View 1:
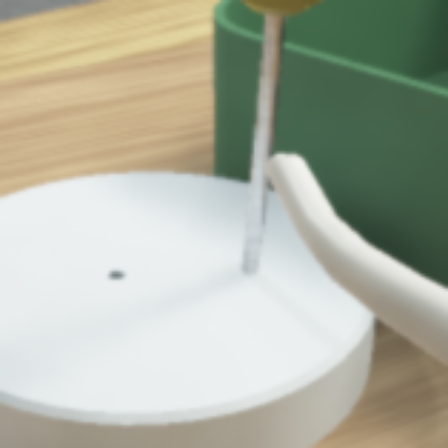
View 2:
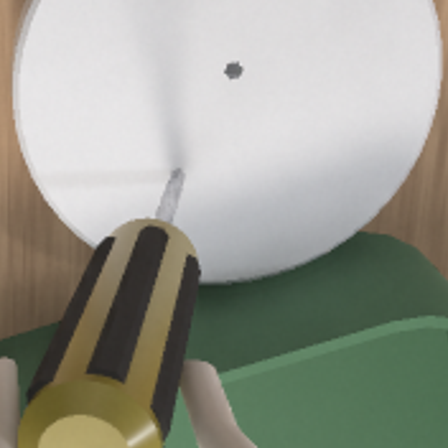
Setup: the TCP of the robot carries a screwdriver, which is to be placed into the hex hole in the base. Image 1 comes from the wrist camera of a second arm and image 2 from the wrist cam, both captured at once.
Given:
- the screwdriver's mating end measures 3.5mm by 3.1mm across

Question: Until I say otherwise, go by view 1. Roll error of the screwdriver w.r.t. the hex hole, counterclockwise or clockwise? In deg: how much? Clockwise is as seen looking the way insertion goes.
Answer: Hard to tell from this view: probably between 15° clockwise and 23° counterclockwise. I'd look again from closer, or from another side.
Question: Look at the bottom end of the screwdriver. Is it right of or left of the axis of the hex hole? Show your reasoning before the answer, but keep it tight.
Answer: Tip at (249, 269), hex hole at (115, 275)
Gap along the axis ≈ 0.5 mm
Pushed straight in, it lands at (249, 272)
Its miss has a component of 134.1 px right
Scale that way ≈ 5.18 px/mm
Offset = 134.1 / 5.18 = 25.9 mm
Final answer: Right
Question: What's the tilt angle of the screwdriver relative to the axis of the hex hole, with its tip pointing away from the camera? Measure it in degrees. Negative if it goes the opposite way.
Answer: +13
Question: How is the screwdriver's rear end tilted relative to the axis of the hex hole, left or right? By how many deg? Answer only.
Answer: 3° right
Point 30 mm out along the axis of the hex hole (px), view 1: (111, 132)
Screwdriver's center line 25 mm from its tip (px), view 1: (261, 168)
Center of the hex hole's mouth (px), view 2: (233, 70)
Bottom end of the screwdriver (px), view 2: (177, 176)
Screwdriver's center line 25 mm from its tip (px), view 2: (167, 206)
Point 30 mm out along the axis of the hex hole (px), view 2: (264, 105)
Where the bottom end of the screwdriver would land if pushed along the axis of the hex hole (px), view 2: (177, 175)
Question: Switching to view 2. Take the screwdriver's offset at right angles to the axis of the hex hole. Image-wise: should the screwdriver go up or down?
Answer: Up
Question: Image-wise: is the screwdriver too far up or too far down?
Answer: Too far down
